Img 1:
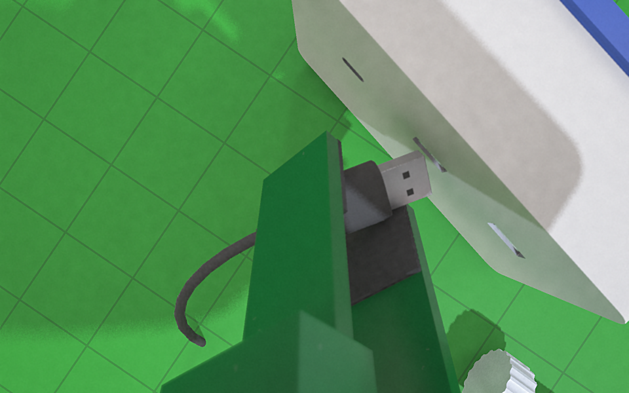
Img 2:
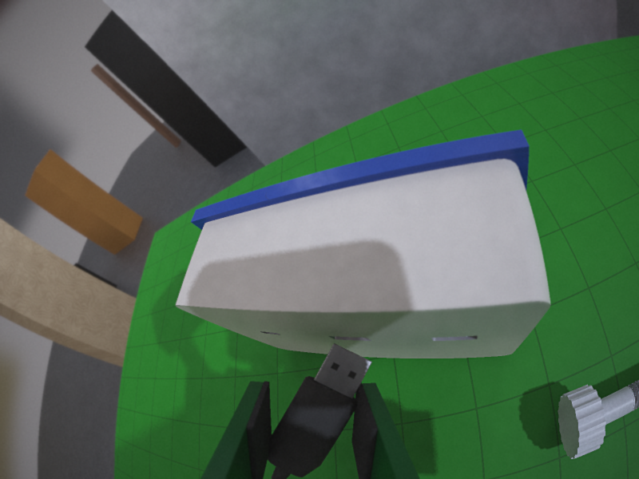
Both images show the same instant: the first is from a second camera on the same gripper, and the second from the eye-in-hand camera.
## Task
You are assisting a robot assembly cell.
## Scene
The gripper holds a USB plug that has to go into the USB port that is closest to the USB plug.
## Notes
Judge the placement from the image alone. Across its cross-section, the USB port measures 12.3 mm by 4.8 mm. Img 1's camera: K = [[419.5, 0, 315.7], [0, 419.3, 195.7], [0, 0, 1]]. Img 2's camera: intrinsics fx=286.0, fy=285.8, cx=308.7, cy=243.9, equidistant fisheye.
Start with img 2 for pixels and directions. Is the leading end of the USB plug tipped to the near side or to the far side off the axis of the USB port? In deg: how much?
near side, 8 degrees
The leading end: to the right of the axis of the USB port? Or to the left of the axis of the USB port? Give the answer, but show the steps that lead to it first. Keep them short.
Leading end at [352, 352], USB port at [349, 338]
Gap along the axis ≈ 4.4 mm
Pushed straight in, it lands at [354, 337]
Its miss has a component of 4.7 px right
Scale that way ≈ 3.42 px/mm
Offset = 4.7 / 3.42 = 1.4 mm
Answer: right
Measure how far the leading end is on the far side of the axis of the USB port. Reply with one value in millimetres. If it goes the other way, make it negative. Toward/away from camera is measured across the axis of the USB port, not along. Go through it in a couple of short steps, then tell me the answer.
Img 2: leading end at [352, 352], USB port at [349, 338]
Img 1: leading end at [425, 172], USB port at [429, 154]
Let g be the gap along the axis, d the offset away from img 2's camera, and s the offset to the right in img 2
s ≈ 1.4 mm
In img 2 it looks 3.8 mm out along the axis: 0.98 g + 0.18 d = 3.8
In img 1 it looks 2.7 mm across the axis (down is positive): -0.5 d + 0.87 s = 2.7
Solving: g = 4.4 mm, d = -3.0 mm
Answer: -3.0
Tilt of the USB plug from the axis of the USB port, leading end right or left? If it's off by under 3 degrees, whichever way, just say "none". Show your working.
Leading end at [352, 352]
30 mm back along its center line: [302, 439]
If it were straight, that would be at [335, 454]
The difference has a component of 35.7 px left
At about 3.59 px/mm, that's 35.7 / 3.59 = 9.9 mm
Its rear end leans asin(9.9 / 30) = 19° that way, so its leading end points right
Answer: right
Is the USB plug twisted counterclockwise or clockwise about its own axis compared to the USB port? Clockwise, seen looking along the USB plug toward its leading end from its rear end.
clockwise
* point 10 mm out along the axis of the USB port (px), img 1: [401, 179]
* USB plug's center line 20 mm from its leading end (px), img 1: [354, 199]
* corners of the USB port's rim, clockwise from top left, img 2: [327, 336], [366, 337], [371, 340], [334, 339]
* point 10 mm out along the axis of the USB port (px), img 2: [344, 371]
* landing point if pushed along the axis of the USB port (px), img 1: [437, 161]
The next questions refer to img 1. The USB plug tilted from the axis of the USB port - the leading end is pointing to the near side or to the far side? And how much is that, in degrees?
far side, 3 degrees
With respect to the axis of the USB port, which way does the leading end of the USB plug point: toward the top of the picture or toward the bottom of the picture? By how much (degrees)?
down, 21 degrees
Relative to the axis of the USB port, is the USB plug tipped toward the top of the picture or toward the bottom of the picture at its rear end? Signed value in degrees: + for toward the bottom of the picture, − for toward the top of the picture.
-21
